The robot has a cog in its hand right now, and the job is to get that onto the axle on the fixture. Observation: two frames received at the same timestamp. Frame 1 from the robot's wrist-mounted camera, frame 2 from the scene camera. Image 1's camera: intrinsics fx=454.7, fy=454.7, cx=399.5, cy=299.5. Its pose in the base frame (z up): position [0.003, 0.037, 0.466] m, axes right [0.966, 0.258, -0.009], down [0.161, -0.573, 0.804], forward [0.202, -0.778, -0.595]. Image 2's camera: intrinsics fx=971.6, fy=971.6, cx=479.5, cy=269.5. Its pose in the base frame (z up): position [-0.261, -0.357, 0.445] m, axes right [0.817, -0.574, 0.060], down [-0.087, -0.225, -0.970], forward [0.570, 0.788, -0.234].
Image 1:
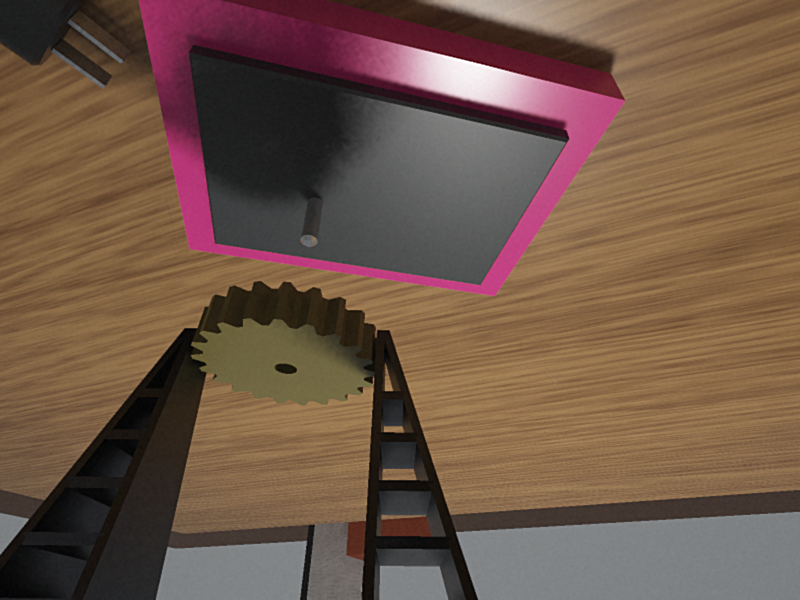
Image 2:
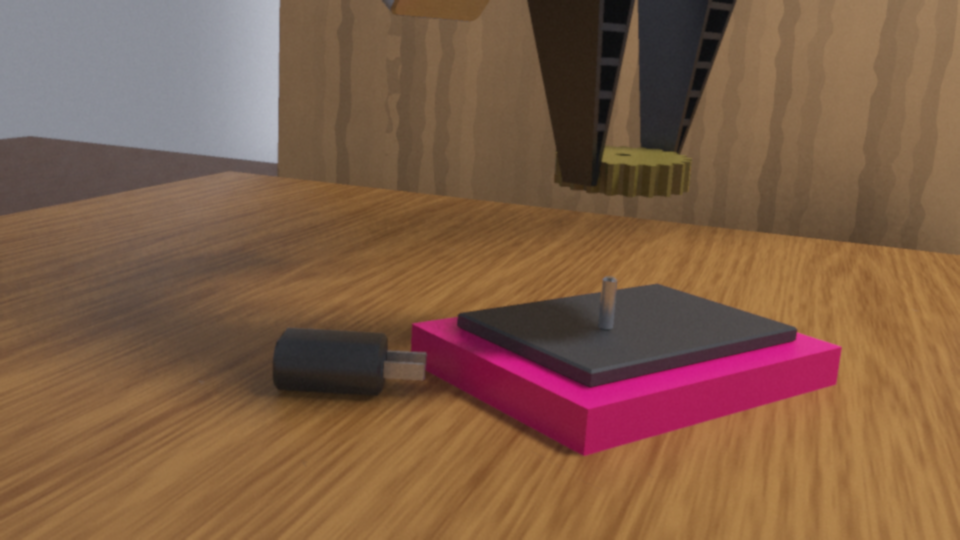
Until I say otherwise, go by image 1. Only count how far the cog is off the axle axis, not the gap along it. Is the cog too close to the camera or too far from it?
Too far
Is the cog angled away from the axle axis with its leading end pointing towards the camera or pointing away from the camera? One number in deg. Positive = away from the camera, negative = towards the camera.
-0.8
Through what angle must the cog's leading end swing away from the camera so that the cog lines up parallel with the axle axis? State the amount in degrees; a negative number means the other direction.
+0.8
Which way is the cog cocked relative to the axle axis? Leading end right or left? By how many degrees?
Right, 1.6°
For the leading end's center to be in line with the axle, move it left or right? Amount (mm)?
Left, 0.2 mm
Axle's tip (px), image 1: (308, 243)
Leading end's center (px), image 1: (293, 334)
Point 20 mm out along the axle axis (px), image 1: (300, 288)
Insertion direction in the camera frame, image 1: [0.01, -0.80, 0.59]
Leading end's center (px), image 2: (620, 184)
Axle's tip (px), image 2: (610, 277)
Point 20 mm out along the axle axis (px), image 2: (614, 227)
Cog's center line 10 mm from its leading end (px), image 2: (622, 159)
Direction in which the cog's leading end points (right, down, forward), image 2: [-0.04, 0.96, 0.26]
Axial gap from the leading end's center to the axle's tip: 37.0 mm
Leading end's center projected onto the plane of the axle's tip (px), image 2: (611, 277)
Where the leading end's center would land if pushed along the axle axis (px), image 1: (308, 245)
